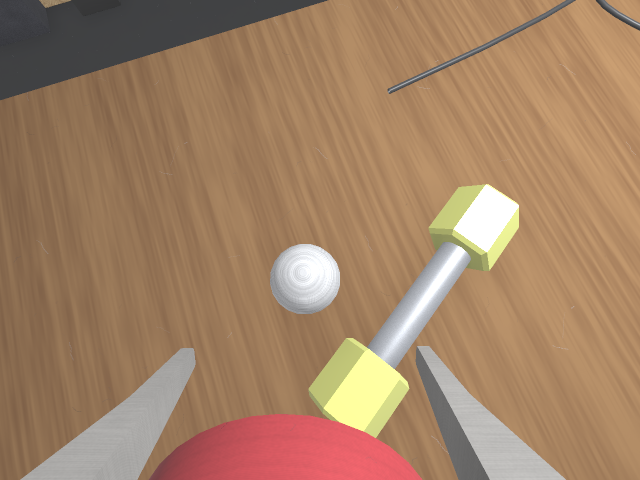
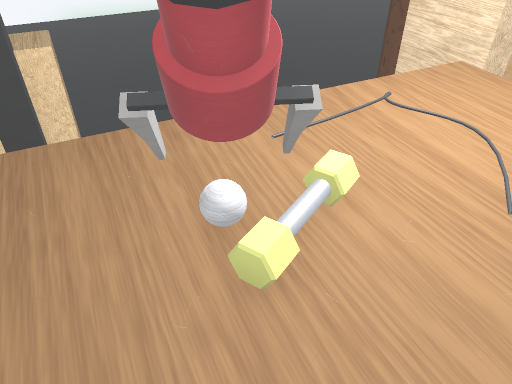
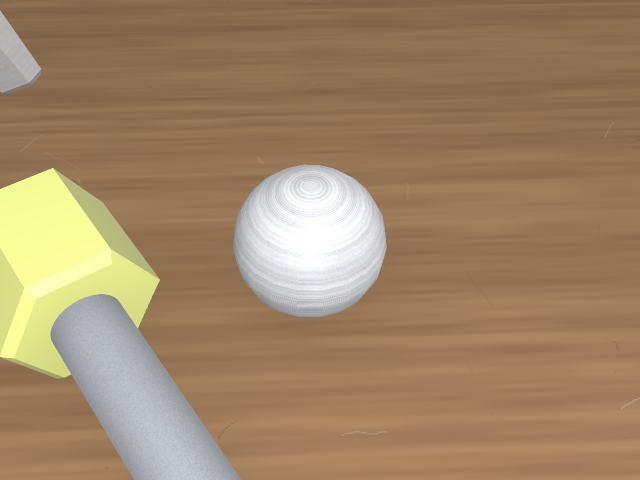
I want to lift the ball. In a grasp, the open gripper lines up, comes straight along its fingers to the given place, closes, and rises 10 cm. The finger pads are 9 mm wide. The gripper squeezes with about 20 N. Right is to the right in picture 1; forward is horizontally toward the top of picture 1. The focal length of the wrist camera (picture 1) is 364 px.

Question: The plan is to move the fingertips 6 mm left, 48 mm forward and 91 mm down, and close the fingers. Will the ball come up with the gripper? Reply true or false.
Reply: true

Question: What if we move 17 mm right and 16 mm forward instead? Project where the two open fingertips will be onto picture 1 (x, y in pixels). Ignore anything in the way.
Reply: (234, 320) and (450, 318)

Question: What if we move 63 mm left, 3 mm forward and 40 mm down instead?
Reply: (108, 348) and (286, 346)
